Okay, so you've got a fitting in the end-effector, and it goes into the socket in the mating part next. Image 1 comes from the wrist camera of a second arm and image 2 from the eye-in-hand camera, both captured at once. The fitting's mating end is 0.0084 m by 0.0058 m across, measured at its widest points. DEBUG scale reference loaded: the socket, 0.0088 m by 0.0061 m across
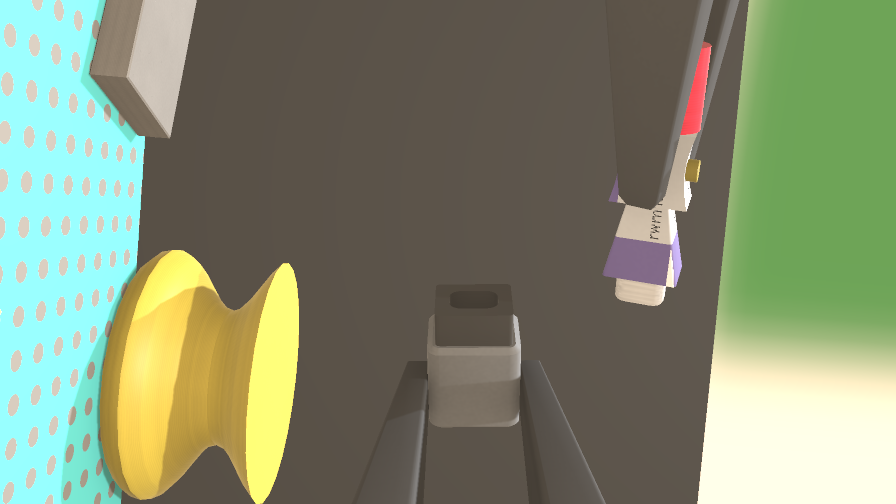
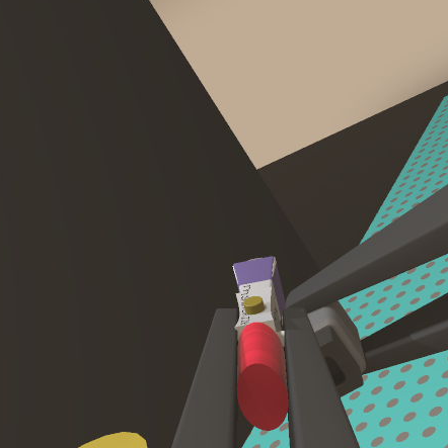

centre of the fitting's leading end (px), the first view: (639, 295)
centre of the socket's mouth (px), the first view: (473, 299)
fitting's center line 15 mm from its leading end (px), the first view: (647, 219)
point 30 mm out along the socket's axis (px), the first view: (473, 140)
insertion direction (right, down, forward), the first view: [0.01, 0.89, 0.46]
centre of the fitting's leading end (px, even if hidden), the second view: (259, 275)
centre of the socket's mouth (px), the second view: (328, 373)
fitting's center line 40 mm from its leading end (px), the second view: (262, 381)
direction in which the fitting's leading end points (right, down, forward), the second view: [0.01, -0.36, 0.93]
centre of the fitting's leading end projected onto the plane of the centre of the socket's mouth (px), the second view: (259, 273)
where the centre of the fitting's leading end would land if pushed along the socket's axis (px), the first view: (639, 300)

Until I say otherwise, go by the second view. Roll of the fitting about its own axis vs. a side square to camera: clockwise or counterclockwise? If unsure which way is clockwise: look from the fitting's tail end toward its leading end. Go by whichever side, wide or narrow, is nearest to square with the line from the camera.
counterclockwise

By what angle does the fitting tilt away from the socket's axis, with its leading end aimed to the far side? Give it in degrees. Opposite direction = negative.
0

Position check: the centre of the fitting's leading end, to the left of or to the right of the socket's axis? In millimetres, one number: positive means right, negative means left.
-12.7

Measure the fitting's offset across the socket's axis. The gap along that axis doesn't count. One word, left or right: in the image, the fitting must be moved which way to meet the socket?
right

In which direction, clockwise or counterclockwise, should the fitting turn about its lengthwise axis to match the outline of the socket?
counterclockwise

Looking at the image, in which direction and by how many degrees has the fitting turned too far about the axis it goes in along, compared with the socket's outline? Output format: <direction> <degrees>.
clockwise 21

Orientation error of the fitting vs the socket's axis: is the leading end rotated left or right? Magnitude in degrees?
0°

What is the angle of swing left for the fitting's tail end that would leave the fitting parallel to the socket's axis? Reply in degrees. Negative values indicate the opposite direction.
0

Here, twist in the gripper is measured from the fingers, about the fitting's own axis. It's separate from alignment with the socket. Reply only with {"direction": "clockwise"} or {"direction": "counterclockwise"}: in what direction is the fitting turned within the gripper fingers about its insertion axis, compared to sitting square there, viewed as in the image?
{"direction": "counterclockwise"}

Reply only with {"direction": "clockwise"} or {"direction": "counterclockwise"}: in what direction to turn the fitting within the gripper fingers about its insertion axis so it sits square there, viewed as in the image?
{"direction": "clockwise"}

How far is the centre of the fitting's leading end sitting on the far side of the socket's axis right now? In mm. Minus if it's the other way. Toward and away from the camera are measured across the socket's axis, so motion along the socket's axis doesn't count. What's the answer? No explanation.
-26.7

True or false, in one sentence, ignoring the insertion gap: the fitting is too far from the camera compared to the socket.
False, it is not too far from the camera.

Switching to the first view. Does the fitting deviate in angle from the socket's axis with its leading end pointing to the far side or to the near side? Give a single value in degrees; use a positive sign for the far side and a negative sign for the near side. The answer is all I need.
0
